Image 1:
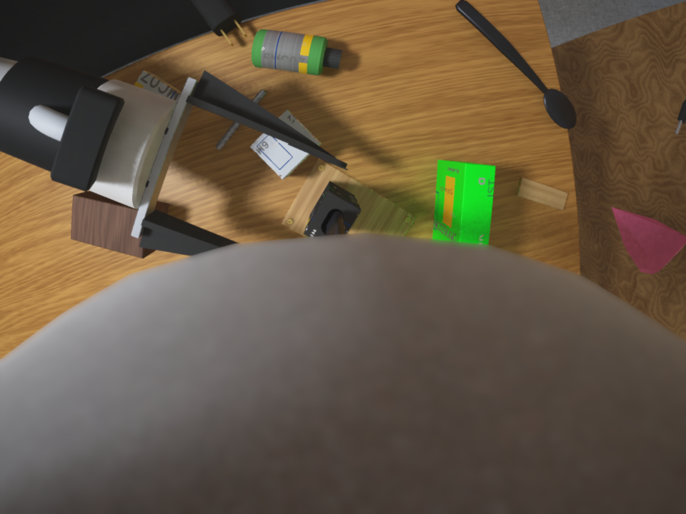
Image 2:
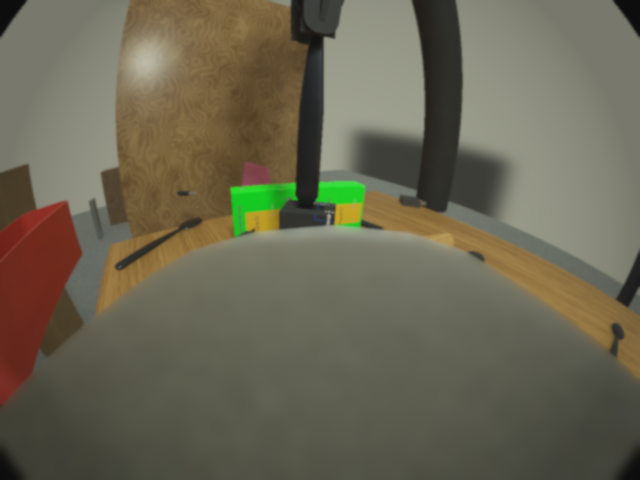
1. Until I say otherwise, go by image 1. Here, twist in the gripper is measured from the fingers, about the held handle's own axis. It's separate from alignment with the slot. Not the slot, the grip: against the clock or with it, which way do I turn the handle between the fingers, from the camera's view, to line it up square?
against
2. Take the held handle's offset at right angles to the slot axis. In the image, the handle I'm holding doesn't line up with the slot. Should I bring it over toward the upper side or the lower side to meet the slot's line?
lower
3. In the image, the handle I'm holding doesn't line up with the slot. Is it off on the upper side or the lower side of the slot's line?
upper
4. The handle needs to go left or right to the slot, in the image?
Left
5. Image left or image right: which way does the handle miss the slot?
Image right
